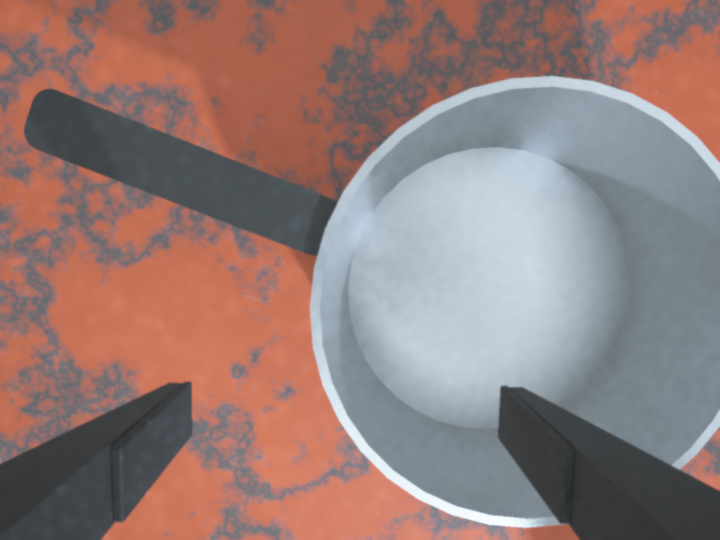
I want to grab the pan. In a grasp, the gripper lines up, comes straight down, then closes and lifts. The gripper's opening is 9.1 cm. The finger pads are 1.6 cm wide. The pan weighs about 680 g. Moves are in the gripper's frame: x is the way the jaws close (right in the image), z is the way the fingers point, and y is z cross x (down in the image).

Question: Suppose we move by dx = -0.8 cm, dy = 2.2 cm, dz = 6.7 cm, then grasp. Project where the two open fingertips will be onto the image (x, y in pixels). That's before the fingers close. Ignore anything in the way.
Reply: (231, 395) and (429, 397)

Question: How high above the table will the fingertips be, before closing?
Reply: 1.8 cm

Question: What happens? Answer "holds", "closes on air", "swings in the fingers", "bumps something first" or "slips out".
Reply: swings in the fingers
